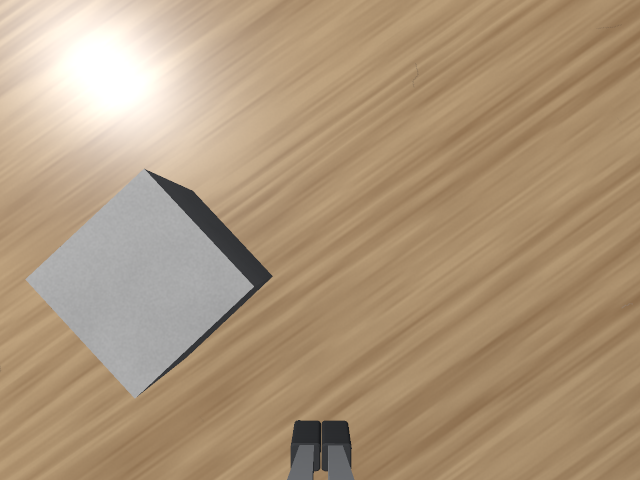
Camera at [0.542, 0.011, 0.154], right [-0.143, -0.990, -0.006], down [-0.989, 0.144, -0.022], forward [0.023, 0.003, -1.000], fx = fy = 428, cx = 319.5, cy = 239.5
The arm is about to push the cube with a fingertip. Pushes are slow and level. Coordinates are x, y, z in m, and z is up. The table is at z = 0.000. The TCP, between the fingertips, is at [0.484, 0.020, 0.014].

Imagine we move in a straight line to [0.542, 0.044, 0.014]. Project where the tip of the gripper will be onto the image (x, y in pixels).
[223, 263]

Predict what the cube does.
It slides, and turns counterclockwise by about 30° (seen from above).
